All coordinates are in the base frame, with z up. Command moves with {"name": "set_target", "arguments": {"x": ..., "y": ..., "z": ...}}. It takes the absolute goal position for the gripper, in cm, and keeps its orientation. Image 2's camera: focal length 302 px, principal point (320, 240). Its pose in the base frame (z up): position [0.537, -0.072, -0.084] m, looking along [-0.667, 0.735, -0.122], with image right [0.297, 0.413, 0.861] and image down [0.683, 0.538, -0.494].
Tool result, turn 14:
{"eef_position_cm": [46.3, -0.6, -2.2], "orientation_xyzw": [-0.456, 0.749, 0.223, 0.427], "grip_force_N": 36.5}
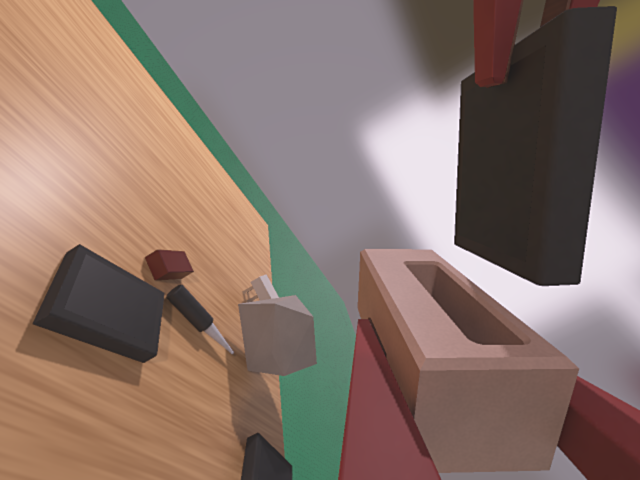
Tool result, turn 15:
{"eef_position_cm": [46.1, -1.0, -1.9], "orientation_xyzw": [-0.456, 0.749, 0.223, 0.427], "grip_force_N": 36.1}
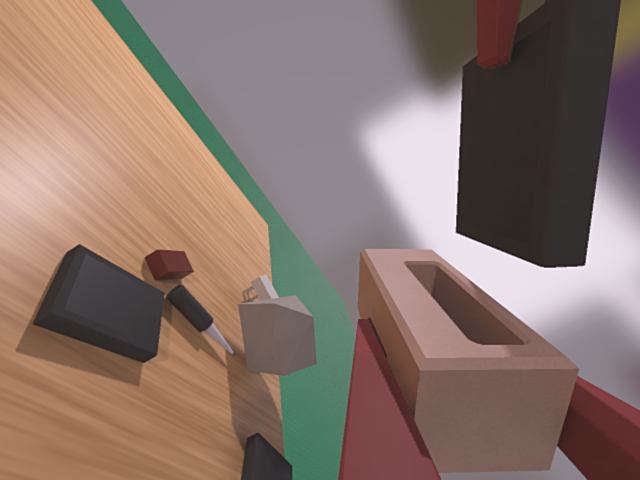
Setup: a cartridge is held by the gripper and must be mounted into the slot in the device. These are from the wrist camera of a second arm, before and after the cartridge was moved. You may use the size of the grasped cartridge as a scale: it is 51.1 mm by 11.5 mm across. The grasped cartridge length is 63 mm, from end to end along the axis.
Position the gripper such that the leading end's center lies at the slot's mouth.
{"name": "set_target", "arguments": {"x": 47.0, "y": -1.8, "z": -4.4}}

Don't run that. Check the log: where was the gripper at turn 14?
[46.3, -0.6, -2.2]

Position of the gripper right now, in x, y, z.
[46.1, -1.0, -1.9]

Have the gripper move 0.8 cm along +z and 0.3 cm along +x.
{"name": "set_target", "arguments": {"x": 46.4, "y": -1.0, "z": -1.1}}
